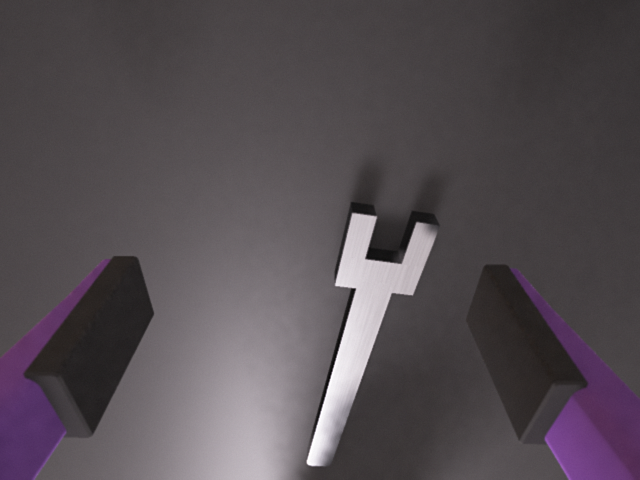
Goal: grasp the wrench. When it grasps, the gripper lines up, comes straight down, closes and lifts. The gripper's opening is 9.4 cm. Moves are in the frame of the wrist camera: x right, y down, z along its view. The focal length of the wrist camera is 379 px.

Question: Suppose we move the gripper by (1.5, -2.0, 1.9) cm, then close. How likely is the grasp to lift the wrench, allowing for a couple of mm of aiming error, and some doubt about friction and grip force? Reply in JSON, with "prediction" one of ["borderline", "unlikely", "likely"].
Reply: {"prediction": "borderline"}
